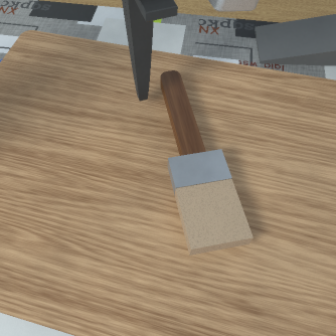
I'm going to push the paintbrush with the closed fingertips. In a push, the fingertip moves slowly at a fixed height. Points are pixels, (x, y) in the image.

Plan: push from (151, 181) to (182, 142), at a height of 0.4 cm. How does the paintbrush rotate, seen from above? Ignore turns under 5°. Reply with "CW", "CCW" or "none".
CW
